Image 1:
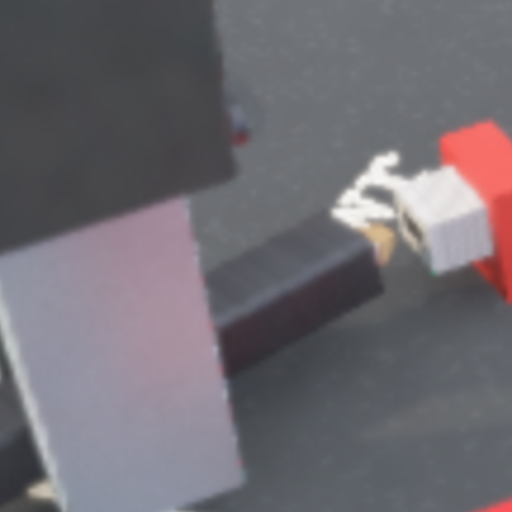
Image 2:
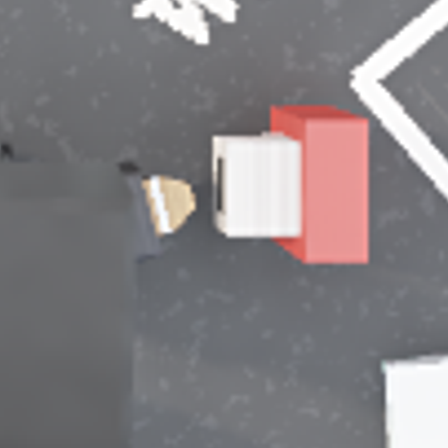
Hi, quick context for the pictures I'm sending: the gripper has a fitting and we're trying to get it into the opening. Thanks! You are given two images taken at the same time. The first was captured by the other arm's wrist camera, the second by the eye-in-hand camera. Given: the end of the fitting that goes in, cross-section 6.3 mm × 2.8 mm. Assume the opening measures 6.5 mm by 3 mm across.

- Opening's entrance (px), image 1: [414, 229]
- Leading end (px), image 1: [388, 233]
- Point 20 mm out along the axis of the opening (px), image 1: [260, 282]
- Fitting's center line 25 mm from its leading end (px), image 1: [215, 326]
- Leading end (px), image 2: [191, 195]
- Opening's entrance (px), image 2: [220, 185]
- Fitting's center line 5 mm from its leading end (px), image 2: [147, 206]
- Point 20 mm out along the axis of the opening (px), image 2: [42, 188]
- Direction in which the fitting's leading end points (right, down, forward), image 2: [0.96, -0.26, -0.04]
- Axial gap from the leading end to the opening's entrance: 3.6 mm
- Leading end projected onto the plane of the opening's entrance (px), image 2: [223, 194]
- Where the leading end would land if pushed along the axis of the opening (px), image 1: [415, 223]

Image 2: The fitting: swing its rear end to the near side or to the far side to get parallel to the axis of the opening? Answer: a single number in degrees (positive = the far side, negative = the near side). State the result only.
-3

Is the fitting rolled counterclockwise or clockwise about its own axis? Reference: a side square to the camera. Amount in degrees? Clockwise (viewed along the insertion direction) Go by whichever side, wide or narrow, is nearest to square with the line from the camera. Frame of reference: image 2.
Can't tell exactly from this view: somewhere between 23° clockwise and 14° counterclockwise. I'd look again from closer, or from another side.

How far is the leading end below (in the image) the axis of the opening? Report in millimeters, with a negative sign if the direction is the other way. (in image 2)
+1.1

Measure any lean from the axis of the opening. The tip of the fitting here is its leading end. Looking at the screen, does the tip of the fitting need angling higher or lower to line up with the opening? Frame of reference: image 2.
Lower

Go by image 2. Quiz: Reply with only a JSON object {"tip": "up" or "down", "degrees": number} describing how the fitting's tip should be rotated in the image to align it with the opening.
{"tip": "down", "degrees": 14}

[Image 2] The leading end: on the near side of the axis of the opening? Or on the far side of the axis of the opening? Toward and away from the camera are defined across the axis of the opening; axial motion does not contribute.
Near side

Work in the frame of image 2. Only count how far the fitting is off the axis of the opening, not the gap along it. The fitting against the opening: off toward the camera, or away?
toward the camera

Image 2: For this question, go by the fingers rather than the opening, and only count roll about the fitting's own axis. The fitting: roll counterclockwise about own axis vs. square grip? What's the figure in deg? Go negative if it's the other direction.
+10
